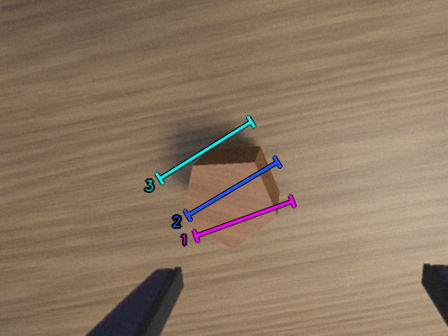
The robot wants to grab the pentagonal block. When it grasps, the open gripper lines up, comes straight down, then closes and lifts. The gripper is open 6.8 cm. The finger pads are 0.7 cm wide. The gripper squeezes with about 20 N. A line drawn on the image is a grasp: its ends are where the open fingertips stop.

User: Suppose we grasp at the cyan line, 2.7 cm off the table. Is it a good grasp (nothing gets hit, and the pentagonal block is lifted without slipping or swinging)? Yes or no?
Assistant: No
